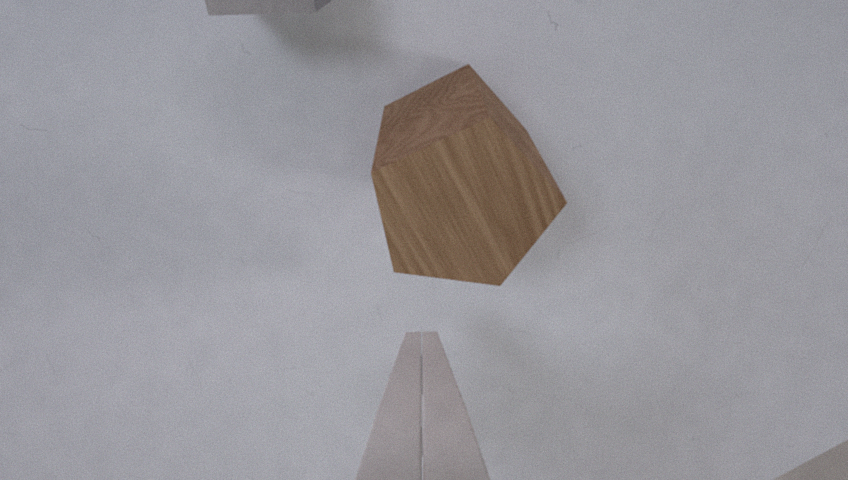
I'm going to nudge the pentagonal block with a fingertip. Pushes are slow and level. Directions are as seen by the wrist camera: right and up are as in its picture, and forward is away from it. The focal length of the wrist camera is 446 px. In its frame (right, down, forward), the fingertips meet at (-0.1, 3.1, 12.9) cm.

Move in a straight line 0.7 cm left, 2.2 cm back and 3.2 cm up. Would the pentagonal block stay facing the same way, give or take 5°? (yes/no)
no

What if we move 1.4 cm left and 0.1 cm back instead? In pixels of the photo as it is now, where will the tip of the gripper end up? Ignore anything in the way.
(370, 350)

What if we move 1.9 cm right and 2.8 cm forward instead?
(475, 329)

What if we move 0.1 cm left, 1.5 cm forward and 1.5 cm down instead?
(417, 383)
